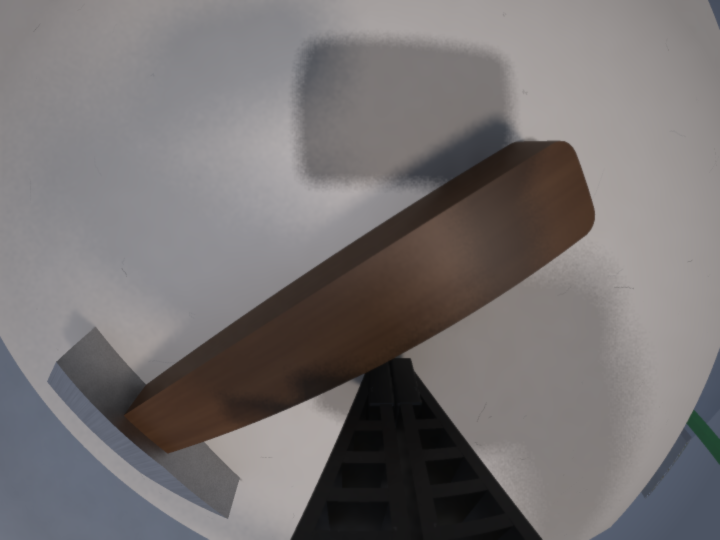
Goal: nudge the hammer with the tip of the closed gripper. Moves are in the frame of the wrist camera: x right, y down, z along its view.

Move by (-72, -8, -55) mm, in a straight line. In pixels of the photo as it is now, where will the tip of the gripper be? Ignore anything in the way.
(65, 397)

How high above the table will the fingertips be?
53 mm

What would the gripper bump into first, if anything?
The hammer
